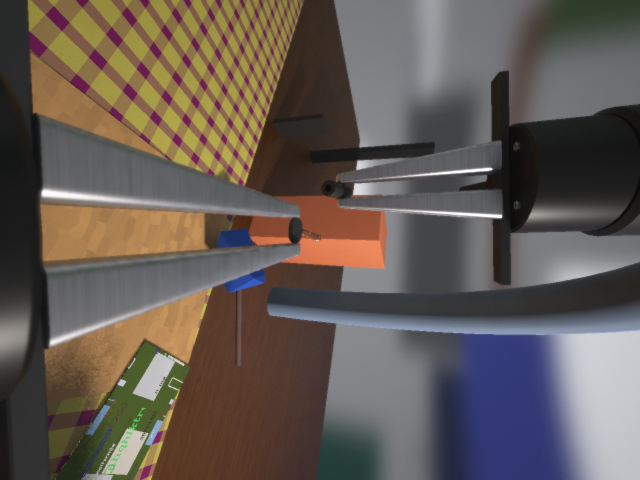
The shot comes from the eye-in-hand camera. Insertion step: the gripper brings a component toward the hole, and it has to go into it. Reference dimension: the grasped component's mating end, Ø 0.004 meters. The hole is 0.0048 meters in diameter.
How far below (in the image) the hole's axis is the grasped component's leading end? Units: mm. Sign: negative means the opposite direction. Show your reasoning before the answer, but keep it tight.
Tip at (319, 238), hole at (328, 188)
Gap along the axis ≈ 10.6 mm
Pushed straight in, it lands at (326, 237)
Its miss has a component of 49.2 px down in the image
Scale that way ≈ 1.5 px/mm
Offset = 49.2 / 1.5 = 32.8 mm
Final answer: 32.8

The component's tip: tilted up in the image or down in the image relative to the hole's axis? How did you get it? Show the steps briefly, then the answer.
Tip at (319, 238)
30 mm back along its center line: (292, 229)
If it were straight, that would be at (292, 239)
The difference has a component of 10.1 px up in the image
At about 1.84 px/mm, that's 10.1 / 1.84 = 5.5 mm
Its rear end leans asin(5.5 / 30) = 11° that way, so its tip points down in the image
Final answer: Down
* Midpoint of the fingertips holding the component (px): (294, 230)
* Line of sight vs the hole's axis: 28 deg
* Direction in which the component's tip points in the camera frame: [0.47, 0.15, 0.87]
